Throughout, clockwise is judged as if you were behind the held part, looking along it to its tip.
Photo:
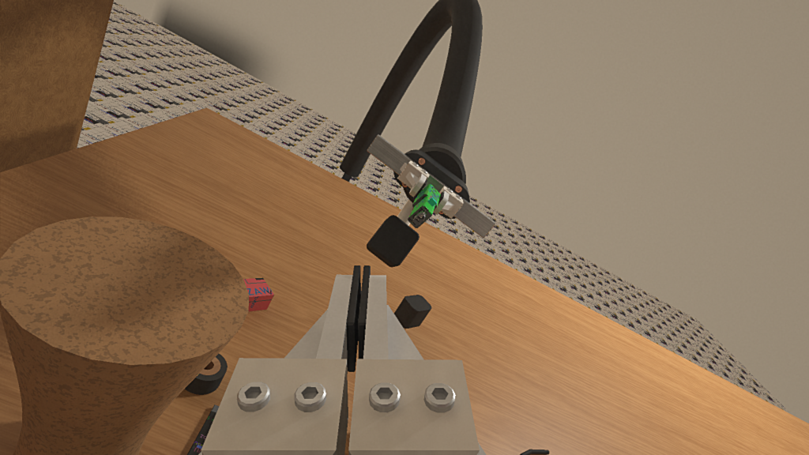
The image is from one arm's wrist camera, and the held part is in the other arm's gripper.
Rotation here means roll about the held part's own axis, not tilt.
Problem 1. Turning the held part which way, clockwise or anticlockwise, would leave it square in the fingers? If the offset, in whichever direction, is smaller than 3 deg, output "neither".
Clockwise
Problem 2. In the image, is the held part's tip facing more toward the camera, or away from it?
Toward
